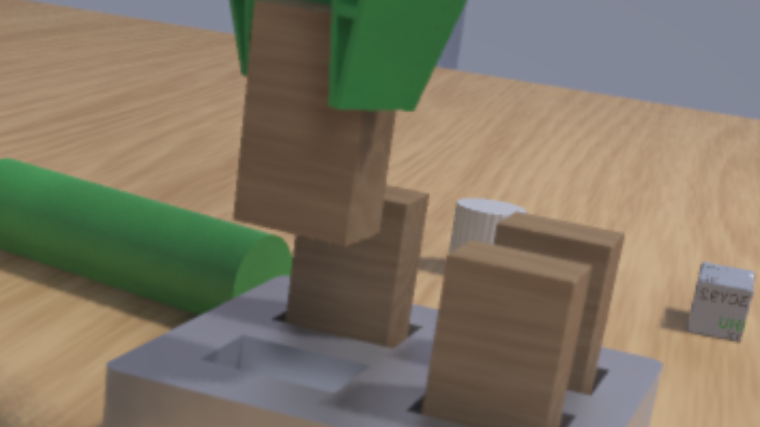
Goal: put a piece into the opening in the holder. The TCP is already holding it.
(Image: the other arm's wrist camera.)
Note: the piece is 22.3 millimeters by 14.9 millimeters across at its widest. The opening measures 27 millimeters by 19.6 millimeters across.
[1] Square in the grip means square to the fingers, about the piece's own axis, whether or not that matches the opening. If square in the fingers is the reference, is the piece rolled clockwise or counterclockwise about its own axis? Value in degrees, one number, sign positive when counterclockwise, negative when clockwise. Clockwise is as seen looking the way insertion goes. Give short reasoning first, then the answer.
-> Across its leading end, its midline runs from (252,214) to (362,240)
Square in the fingers, that would run from (273,211) to (341,243)
So it's rolled about 30° counterclockwise
Answer: 30

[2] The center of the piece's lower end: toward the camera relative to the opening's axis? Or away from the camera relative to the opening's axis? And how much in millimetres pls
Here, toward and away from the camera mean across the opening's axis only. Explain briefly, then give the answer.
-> Leading end at (306,226), opening at (286,362)
Gap along the axis ≈ 26.4 mm
Pushed straight in, it lands at (289,364)
Its miss has a component of 1.8 px toward the camera
Scale that way ≈ 1.67 px/mm
Offset = 1.8 / 1.67 = 1.1 mm
Answer: Toward, 1.1 mm

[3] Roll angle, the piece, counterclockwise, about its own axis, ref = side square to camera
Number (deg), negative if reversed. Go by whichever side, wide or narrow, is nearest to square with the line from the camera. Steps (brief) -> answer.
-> Across its leading end, its midline runs from (252,214) to (362,240)
Square to the camera, that would run from (245,219) to (367,234)
So it's rolled about 25° clockwise
Answer: -25
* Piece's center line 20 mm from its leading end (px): (320,114)
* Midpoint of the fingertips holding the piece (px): (325,92)
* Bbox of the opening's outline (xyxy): [199, 334, 370, 393]
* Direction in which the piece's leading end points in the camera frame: [-0.13, 0.91, 0.39]
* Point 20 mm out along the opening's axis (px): (299,259)
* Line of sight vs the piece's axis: 77°
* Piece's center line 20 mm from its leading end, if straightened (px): (320,114)
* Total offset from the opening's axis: 1.3 mm
